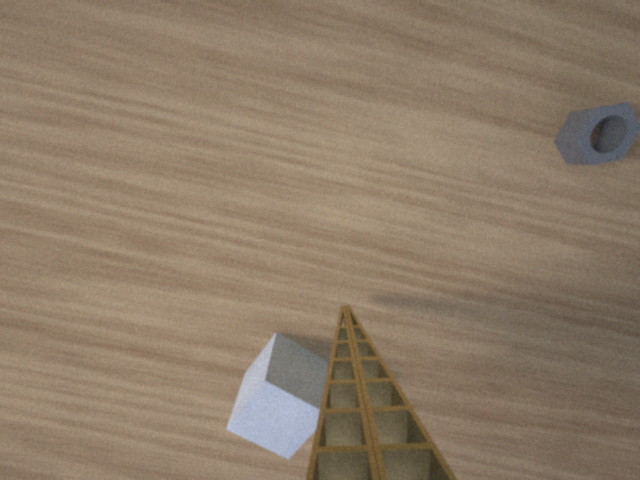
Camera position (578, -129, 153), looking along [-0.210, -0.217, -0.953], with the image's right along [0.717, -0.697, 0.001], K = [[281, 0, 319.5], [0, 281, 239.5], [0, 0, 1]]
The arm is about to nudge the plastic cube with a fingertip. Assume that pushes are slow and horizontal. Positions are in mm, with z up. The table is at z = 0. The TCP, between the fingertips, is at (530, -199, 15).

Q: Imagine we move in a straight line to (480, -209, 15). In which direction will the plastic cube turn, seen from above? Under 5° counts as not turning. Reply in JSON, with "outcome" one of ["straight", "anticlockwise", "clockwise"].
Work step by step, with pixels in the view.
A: The push goes from (345, 308) to (295, 370).
In the view, it goes mostly down.
The center of mass is at (282, 391). Projected to the push's height, it's at (283, 385).
The push's line passes through the center of mass.
Pushing down, through the center of mass, slides it with almost no turn.
Answer: {"outcome": "straight"}
